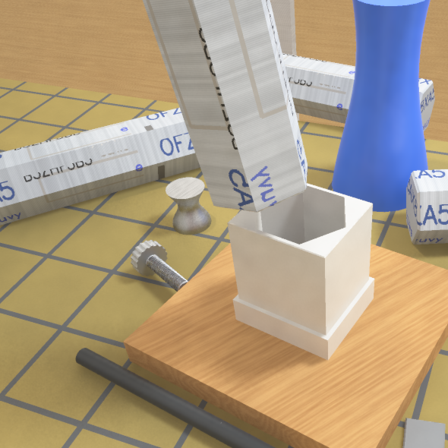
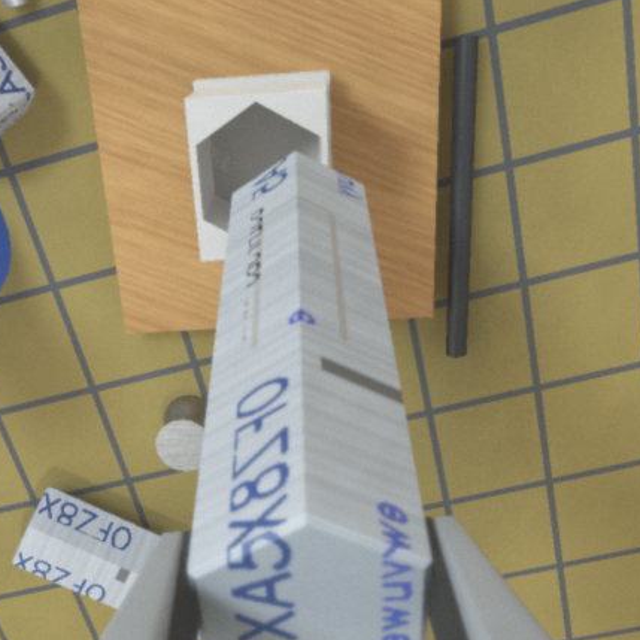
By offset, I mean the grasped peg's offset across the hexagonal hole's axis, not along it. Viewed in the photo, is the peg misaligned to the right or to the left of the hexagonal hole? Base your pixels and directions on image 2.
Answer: Right
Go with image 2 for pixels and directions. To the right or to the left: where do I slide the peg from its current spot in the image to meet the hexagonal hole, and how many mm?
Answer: To the left, 11.7 mm
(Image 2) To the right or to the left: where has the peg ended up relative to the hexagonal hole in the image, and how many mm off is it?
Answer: To the right, 11.7 mm
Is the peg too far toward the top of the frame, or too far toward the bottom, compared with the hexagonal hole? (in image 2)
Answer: Too far toward the bottom
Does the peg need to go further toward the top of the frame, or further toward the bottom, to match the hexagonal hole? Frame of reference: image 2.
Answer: Further toward the top
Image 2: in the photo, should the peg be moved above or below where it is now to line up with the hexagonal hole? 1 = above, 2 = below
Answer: 1
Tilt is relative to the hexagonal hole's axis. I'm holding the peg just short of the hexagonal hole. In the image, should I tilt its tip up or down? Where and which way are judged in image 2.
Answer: Down
